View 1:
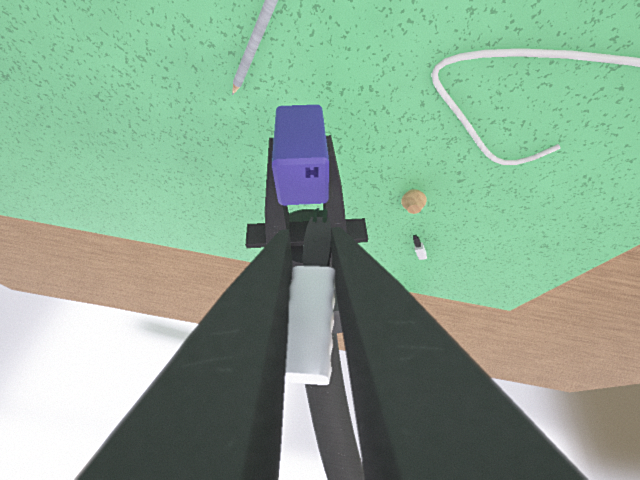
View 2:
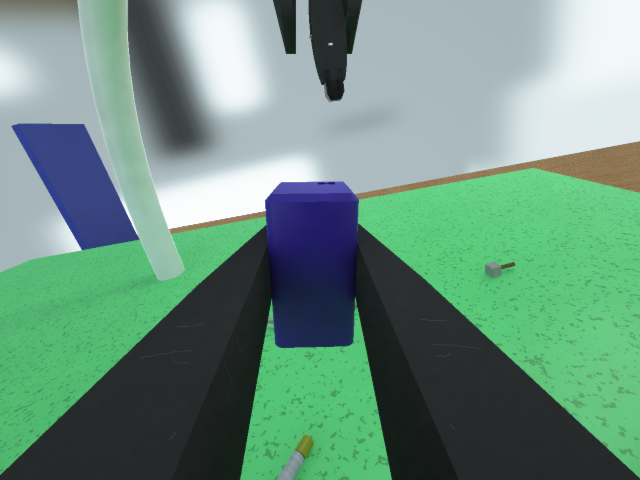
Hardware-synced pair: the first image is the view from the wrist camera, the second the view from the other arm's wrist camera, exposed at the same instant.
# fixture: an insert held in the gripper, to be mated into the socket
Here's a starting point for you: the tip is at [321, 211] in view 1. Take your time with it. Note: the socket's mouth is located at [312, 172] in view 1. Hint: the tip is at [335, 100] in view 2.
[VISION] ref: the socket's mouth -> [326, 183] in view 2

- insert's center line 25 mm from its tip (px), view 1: [316, 263]
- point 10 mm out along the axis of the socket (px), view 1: [312, 187]
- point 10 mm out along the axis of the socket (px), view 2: [326, 152]
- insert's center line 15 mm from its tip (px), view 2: [329, 45]
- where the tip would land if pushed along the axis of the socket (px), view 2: [334, 182]
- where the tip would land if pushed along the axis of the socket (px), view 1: [318, 170]

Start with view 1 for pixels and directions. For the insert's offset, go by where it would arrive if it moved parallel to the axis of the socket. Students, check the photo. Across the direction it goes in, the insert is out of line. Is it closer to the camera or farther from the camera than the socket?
Closer

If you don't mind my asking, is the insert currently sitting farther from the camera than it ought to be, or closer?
closer

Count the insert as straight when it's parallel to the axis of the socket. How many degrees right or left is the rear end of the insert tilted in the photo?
7.8° left.

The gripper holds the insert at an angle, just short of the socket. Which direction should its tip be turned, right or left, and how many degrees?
Left, 7.8 degrees

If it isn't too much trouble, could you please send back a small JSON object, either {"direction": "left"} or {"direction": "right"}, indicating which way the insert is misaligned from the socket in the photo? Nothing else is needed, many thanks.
{"direction": "right"}

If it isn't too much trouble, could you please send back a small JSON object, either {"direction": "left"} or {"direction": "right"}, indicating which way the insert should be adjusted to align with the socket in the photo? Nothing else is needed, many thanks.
{"direction": "left"}

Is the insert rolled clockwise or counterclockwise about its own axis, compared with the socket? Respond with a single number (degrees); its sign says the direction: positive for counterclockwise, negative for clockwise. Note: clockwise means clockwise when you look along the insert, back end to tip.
3.4
